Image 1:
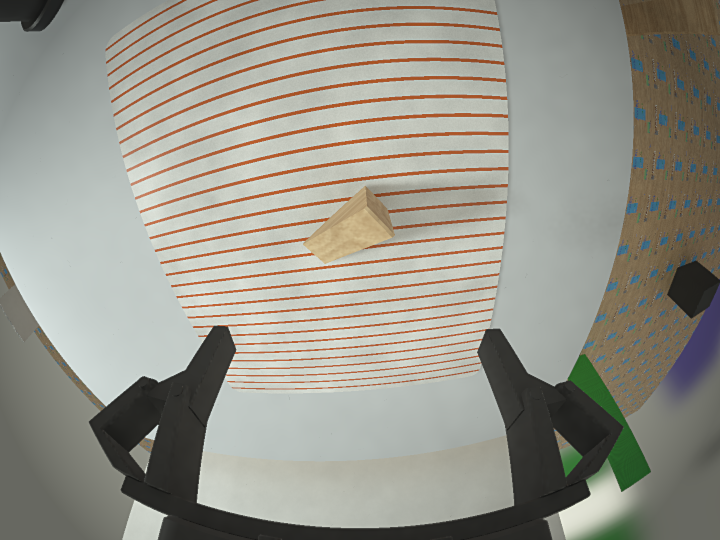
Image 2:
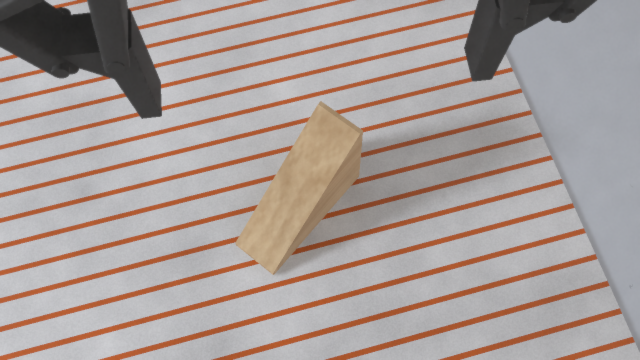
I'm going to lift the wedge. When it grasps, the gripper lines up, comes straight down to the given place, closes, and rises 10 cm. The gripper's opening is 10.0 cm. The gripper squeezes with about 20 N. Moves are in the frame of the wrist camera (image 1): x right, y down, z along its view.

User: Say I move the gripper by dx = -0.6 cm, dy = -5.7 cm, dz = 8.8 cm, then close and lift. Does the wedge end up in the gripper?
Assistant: Yes.

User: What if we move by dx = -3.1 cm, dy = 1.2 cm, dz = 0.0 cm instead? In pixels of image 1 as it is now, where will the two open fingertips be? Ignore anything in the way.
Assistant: (175, 358) and (405, 374)

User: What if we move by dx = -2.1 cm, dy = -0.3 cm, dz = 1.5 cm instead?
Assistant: (206, 321) and (424, 328)
